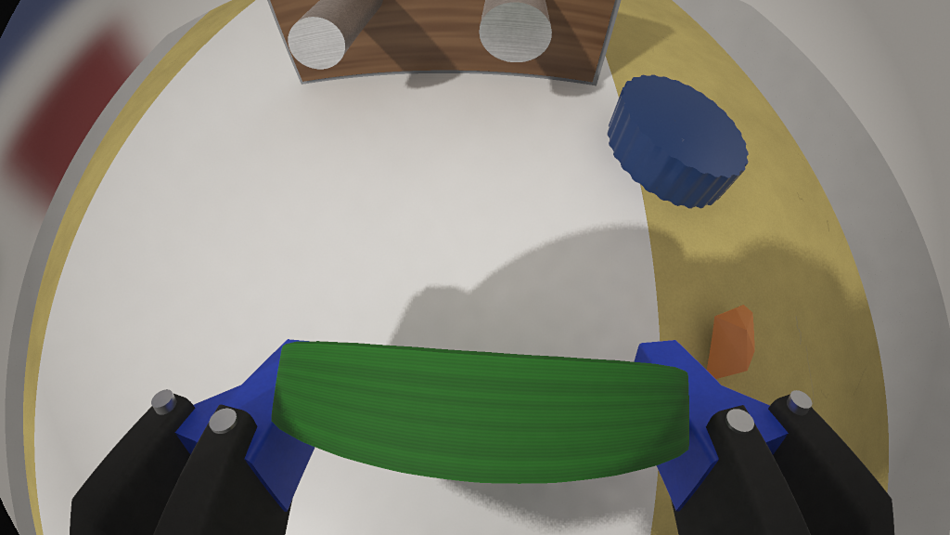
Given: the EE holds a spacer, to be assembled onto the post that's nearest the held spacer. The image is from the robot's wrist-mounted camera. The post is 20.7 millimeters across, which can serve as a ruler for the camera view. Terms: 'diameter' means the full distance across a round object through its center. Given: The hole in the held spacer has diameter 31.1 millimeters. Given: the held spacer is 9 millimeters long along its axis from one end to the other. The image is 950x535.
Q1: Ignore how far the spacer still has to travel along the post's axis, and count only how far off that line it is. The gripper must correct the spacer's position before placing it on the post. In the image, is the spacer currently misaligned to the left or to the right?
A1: To the left
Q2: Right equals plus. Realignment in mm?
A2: 3 mm
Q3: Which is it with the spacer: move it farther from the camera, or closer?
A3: Move it closer to the camera, 7 mm.
